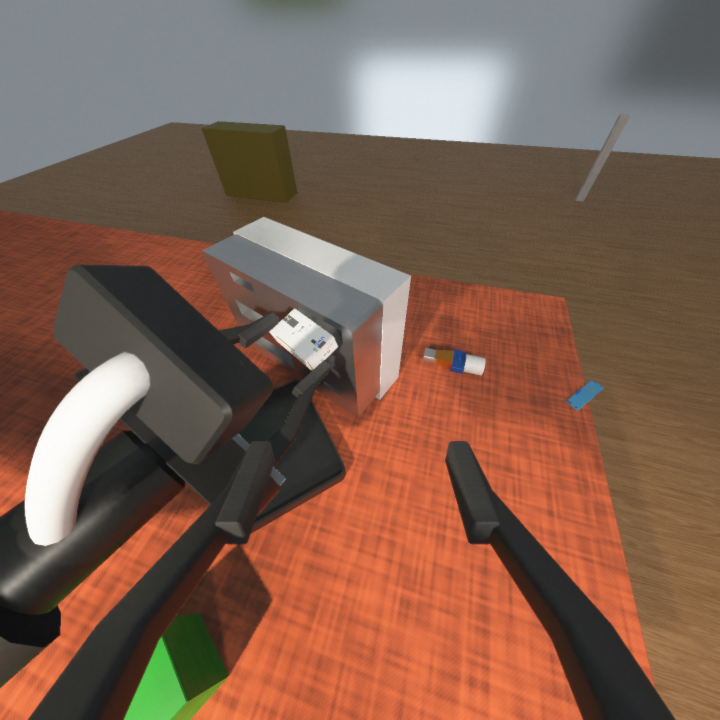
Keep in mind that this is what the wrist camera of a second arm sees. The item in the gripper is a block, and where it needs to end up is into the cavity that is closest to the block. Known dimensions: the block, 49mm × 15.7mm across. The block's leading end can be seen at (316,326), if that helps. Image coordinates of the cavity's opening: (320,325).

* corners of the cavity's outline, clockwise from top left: (297,307), (341,331), (343,344), (301,321)
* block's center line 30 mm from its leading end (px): (290,351)
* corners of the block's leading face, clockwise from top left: (295,308), (333,335), (337,345), (301,319)
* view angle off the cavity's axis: 62°
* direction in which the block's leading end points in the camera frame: [0.66, -0.70, 0.27]
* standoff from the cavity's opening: 4.4 mm
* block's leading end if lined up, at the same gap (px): (316,328)
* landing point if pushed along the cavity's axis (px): (319,323)
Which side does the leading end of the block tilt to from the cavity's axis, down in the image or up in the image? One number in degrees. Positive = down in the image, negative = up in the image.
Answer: -3
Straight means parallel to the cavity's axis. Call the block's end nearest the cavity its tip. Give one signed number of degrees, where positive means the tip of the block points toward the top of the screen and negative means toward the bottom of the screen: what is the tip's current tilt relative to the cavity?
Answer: 3
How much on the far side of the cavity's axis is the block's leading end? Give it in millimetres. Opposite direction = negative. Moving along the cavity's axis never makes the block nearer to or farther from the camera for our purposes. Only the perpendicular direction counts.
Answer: -2.0
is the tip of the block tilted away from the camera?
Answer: no
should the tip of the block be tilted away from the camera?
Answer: yes
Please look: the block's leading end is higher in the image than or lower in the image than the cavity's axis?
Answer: higher
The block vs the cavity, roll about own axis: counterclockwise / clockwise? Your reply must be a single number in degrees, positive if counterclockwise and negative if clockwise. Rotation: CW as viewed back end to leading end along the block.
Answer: 1
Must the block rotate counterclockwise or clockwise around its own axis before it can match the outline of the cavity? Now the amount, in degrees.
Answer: clockwise, 1°
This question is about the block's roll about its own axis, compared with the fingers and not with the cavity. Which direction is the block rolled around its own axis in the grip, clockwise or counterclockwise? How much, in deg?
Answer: counterclockwise, 26°
